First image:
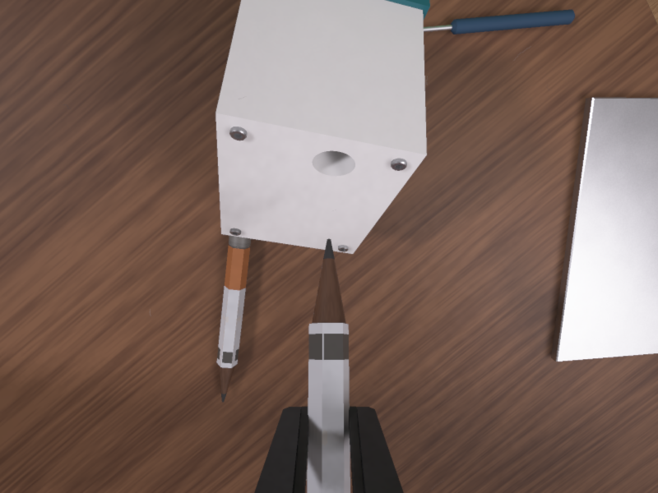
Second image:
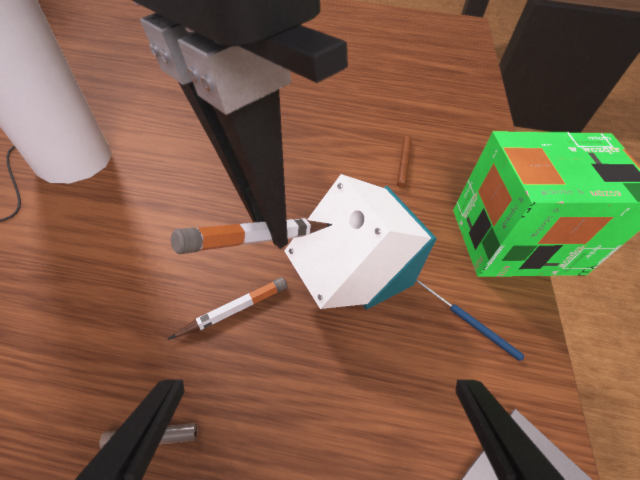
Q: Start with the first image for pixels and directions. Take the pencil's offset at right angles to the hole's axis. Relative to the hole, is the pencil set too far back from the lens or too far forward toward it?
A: Too far back from the lens, 5.8 mm.
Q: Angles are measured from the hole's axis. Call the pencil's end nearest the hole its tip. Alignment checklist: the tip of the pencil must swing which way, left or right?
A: right
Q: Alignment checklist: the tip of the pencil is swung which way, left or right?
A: left
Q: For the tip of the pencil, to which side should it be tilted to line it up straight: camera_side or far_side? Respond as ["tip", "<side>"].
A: ["tip", "far_side"]
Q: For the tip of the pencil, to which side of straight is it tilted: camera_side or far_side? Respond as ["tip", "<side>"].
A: ["tip", "camera_side"]
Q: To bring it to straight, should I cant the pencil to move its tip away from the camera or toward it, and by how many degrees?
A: Tip away from the camera, 9°
